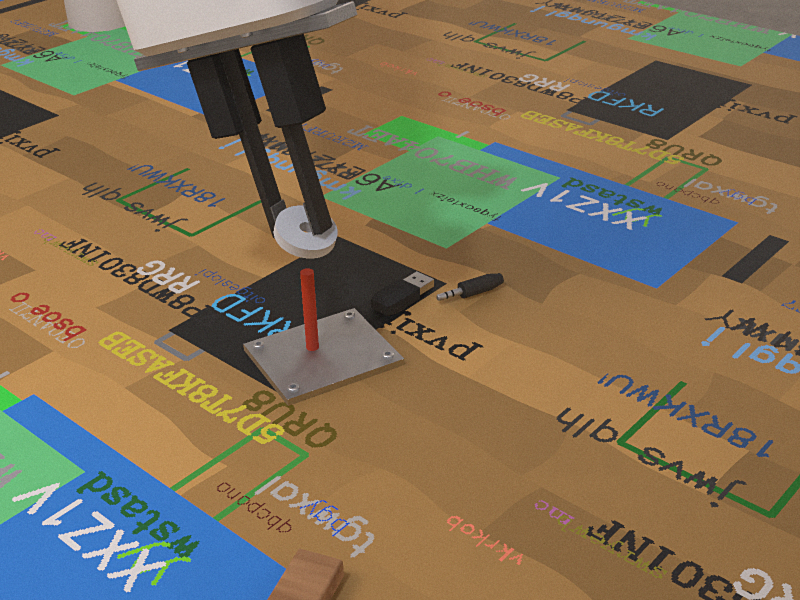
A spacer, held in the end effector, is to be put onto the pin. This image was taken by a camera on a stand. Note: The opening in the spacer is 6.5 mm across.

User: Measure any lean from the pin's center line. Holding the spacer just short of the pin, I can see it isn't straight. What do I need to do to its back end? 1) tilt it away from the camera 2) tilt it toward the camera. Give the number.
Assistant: 1
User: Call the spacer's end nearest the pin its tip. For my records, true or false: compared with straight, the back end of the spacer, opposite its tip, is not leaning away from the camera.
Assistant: True
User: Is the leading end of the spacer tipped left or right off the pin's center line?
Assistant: left
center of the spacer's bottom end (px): [304, 236]
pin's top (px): [306, 272]
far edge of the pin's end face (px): [306, 268]
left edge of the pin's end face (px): [300, 272]
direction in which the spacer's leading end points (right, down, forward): [-0.25, 0.66, 0.71]
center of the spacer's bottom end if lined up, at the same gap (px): [304, 235]
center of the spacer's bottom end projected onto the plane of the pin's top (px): [307, 272]
